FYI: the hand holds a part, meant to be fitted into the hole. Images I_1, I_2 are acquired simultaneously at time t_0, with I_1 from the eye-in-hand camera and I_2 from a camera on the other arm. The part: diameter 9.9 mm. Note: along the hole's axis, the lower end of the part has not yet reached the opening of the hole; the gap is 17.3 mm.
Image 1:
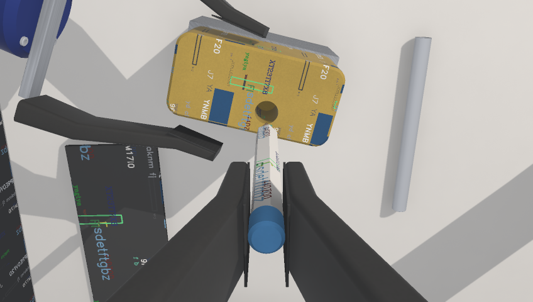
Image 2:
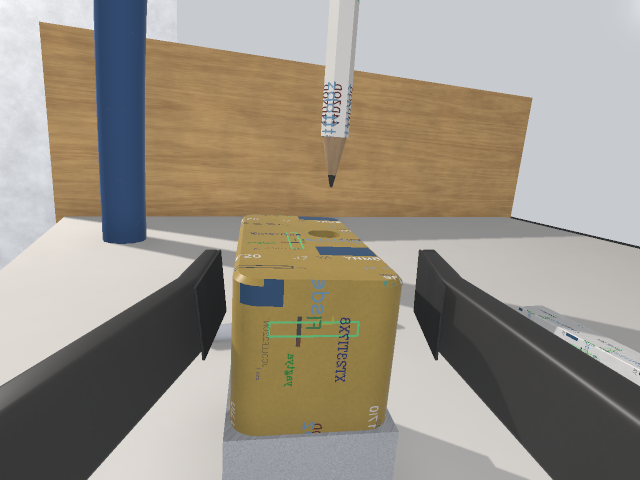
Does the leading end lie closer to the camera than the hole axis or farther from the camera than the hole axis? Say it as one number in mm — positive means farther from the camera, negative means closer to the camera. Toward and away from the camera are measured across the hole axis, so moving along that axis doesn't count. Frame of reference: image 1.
1.2

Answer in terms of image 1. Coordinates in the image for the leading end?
[266, 123]

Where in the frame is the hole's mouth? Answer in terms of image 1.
[266, 112]

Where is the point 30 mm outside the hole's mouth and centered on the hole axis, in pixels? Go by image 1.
[266, 129]

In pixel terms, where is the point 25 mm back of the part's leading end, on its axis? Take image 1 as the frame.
[266, 139]

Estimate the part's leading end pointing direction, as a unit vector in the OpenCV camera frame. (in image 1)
[0.00, -0.34, 0.94]

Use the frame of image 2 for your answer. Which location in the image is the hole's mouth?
[324, 233]

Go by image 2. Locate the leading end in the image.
[331, 187]

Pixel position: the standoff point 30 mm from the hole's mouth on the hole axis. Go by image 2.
[330, 150]

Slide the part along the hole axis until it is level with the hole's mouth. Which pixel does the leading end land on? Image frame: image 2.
[327, 233]

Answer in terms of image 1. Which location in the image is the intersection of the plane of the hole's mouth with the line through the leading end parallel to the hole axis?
[266, 114]
